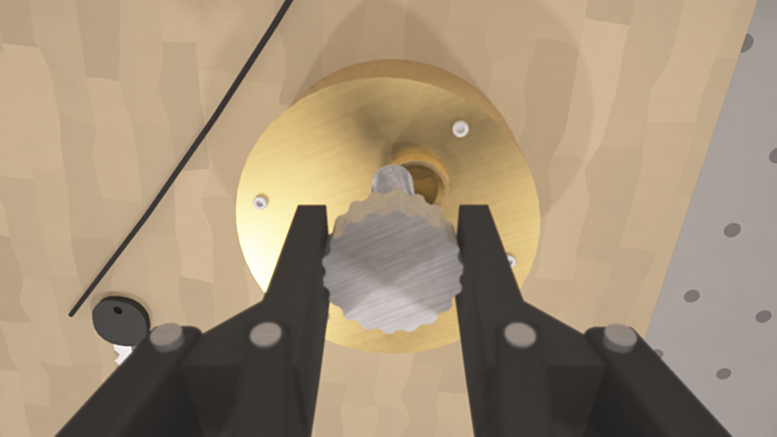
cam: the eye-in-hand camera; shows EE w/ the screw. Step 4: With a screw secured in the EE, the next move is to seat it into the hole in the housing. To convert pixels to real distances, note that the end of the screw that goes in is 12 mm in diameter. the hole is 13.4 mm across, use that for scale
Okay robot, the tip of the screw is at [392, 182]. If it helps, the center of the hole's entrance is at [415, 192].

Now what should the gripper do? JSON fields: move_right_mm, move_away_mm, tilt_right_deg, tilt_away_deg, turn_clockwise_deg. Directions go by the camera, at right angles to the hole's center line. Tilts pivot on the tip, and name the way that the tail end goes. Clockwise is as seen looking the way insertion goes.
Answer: {"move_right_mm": 6.9, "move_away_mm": 2.8, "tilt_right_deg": -4, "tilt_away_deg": 0, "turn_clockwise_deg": 0}
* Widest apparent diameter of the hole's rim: 46 px
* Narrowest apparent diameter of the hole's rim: 42 px
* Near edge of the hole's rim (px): [418, 171]
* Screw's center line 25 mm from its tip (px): [392, 220]
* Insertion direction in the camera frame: [0.08, -0.41, 0.91]
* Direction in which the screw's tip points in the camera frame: [0.01, -0.42, 0.91]
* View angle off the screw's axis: 21 degrees
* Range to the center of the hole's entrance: 16.0 cm
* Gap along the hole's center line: 2 mm
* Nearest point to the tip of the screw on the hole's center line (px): [415, 195]
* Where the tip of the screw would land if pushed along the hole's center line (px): [393, 180]
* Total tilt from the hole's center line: 4 degrees
